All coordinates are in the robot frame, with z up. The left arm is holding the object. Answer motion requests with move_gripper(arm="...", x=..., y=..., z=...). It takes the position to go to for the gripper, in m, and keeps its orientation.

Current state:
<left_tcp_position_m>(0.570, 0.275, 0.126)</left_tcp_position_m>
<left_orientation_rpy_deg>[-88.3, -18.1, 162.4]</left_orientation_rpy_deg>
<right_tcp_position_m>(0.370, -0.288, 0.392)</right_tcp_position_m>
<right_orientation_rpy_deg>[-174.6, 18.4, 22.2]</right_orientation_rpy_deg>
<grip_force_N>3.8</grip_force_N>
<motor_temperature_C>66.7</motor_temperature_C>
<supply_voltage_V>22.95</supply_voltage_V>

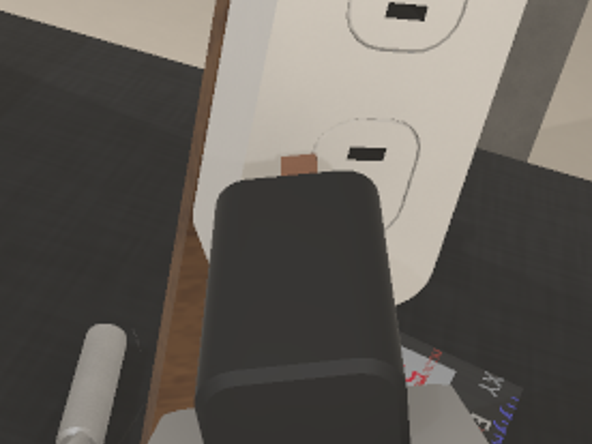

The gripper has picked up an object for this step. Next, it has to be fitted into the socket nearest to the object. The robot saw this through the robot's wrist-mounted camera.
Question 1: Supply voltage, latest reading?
22.95 V
